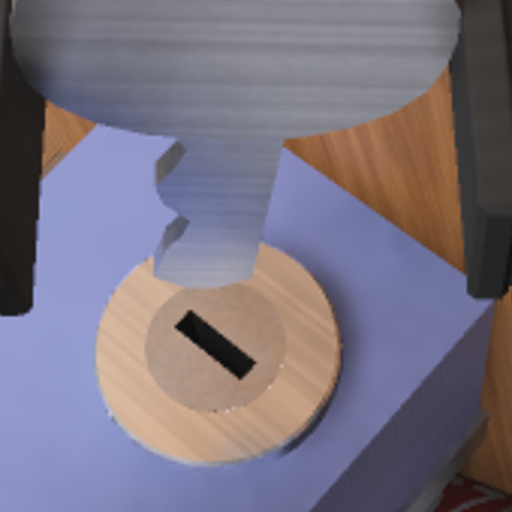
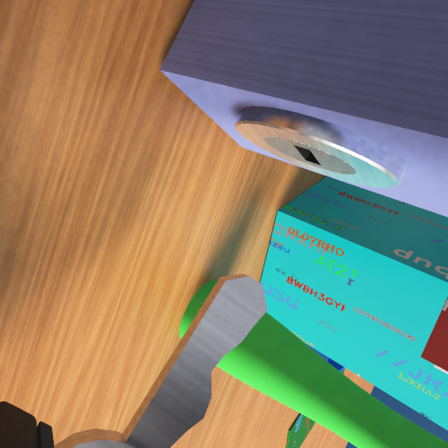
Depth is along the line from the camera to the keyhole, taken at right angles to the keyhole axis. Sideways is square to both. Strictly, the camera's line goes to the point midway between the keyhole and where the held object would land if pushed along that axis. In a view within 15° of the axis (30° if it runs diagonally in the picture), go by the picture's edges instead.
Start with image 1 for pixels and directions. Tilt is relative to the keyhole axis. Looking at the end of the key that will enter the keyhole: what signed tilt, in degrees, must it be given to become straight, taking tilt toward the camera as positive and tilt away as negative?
8°
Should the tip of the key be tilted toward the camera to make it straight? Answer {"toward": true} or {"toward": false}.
{"toward": true}
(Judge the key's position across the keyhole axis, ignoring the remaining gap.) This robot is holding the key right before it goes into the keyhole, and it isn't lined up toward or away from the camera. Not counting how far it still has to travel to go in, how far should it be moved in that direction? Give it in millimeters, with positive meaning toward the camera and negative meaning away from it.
-3.7 mm
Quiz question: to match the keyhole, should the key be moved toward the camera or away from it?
Away from it
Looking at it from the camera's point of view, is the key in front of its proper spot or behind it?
front
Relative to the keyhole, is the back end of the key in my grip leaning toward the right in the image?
Yes
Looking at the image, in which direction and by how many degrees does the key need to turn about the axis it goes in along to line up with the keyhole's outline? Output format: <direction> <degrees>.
clockwise 42
